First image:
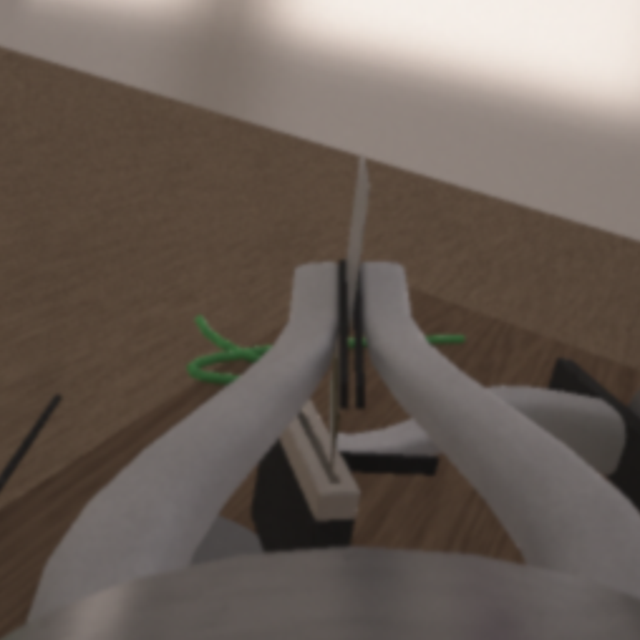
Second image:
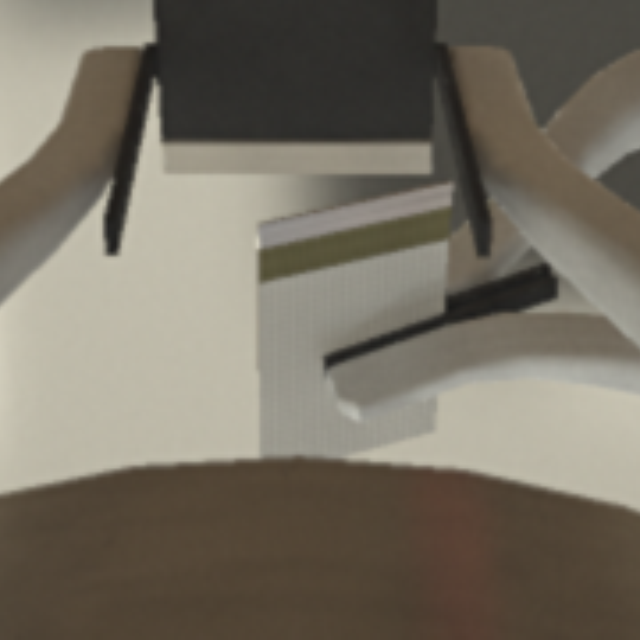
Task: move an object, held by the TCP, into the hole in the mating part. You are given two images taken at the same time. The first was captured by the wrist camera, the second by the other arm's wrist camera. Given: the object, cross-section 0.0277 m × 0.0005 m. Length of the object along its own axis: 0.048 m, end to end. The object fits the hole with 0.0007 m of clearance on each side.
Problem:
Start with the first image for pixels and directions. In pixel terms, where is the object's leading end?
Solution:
[331, 424]
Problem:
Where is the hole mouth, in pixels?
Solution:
[311, 434]
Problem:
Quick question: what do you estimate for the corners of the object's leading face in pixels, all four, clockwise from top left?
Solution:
[329, 387], [332, 387], [332, 467], [329, 467]
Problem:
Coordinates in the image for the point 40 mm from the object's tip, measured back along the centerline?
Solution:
[359, 208]
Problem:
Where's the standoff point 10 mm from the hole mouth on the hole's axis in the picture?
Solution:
[320, 385]
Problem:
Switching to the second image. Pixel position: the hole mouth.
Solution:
[295, 157]
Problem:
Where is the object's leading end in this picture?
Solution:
[357, 202]
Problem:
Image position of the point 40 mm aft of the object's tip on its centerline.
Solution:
[350, 418]
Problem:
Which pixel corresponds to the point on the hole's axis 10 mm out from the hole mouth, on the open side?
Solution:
[296, 219]
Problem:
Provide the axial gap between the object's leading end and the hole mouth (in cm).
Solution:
0.72 cm
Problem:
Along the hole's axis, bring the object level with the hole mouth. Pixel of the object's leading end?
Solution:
[357, 157]
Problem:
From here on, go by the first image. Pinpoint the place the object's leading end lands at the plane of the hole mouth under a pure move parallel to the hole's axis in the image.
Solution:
[324, 460]
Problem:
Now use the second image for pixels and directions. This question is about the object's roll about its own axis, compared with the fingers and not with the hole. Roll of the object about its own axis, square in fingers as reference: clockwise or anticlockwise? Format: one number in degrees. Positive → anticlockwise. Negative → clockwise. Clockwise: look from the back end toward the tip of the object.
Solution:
+1
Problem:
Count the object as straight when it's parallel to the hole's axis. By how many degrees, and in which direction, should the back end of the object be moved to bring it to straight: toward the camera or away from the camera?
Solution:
2°, toward the camera
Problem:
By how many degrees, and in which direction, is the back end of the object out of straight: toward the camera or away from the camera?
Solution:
2°, away from the camera
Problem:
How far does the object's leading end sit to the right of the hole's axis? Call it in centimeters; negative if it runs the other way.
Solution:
+0.81
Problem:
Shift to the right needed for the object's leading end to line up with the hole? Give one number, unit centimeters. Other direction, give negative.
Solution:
-0.81
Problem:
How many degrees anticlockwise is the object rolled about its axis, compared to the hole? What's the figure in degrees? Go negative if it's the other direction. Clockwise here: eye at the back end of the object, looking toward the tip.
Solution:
-18
